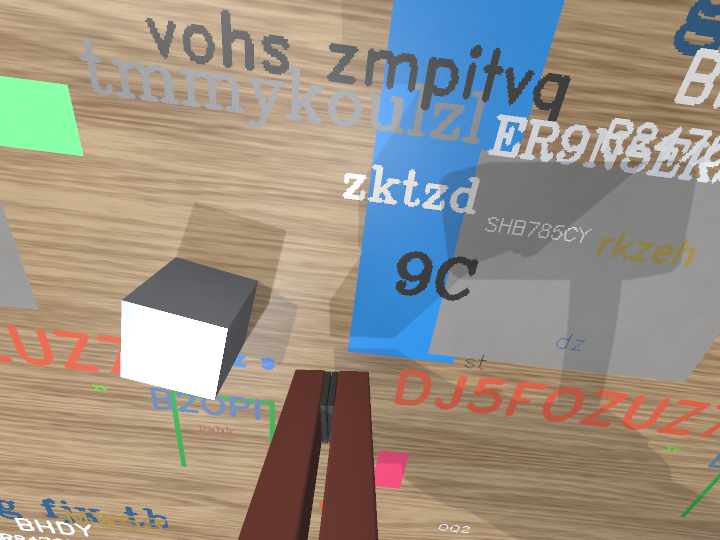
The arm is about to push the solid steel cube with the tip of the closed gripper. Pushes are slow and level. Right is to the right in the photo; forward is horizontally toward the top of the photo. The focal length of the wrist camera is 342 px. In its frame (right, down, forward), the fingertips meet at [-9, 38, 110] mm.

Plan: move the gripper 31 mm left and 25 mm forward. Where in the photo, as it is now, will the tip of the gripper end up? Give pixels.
[223, 322]

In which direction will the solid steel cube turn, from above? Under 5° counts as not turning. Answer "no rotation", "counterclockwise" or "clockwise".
counterclockwise

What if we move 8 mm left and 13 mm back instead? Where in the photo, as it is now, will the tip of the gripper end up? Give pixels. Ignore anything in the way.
[310, 416]

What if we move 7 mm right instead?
[353, 389]
